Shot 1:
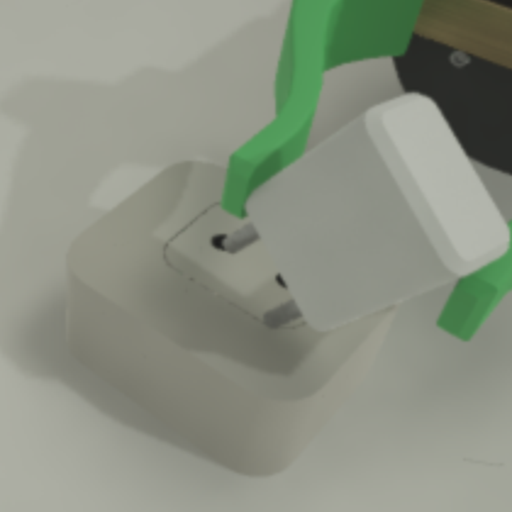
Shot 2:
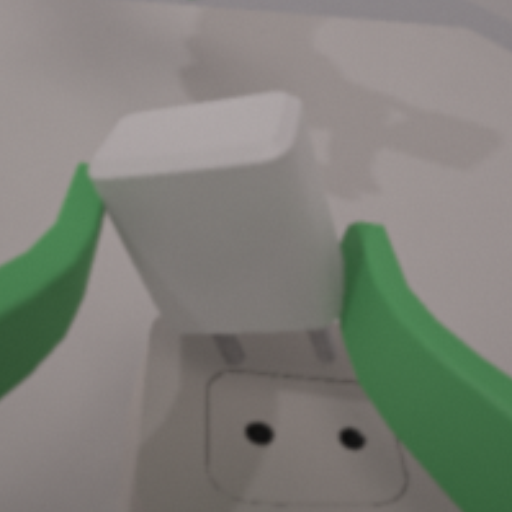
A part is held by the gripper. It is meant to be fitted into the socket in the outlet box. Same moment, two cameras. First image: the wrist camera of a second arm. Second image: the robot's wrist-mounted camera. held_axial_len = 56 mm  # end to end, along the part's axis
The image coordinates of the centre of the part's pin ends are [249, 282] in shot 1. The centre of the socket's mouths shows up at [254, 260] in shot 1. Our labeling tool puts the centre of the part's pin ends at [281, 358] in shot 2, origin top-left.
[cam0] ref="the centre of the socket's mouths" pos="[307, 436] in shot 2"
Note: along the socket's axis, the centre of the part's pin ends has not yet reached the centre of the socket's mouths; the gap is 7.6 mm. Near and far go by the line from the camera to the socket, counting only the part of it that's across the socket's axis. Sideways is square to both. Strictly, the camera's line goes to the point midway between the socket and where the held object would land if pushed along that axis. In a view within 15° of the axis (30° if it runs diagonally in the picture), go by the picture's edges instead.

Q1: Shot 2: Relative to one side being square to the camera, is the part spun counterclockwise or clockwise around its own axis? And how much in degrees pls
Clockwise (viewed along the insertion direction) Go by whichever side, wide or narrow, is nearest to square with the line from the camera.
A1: Clockwise, 26 deg

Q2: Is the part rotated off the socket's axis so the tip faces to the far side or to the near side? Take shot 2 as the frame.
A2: Far side

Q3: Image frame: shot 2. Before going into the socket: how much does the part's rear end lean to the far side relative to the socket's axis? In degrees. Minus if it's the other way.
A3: -16

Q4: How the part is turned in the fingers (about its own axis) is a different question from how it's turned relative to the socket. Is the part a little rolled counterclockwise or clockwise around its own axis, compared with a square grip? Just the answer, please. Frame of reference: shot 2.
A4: Clockwise

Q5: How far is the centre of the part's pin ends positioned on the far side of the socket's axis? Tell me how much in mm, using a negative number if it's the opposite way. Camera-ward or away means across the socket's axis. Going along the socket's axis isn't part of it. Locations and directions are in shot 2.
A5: +9.1

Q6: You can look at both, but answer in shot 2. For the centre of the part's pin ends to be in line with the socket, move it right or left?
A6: Right

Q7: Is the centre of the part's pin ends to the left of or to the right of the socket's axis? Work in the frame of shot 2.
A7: Left

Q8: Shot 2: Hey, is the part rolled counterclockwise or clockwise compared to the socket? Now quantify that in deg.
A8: Clockwise, 14 deg

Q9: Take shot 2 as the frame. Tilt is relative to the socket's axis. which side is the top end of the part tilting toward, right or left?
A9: left

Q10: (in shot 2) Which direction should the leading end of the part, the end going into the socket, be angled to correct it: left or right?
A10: left

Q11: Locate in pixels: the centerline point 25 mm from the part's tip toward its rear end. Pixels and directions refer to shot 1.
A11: [323, 243]

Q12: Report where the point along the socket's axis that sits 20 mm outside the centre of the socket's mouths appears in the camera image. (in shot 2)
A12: [345, 378]

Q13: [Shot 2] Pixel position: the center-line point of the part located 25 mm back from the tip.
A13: [246, 274]

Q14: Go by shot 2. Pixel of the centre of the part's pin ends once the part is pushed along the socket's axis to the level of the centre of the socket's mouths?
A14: [269, 380]

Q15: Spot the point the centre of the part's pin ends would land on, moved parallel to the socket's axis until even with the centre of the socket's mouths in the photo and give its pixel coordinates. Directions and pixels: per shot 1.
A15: [244, 305]

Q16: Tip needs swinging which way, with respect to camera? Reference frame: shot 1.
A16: Toward the camera.

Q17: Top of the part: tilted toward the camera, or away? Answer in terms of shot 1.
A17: Toward
